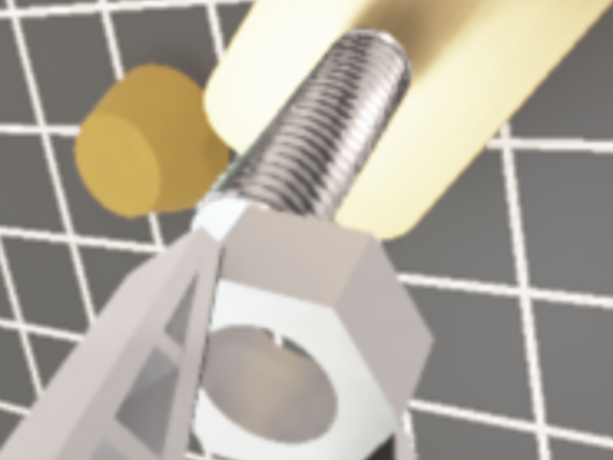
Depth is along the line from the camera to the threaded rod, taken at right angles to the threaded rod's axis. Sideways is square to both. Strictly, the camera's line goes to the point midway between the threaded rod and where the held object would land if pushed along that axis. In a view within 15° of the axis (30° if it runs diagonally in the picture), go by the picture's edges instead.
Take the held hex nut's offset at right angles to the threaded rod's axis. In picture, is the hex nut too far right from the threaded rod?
Yes
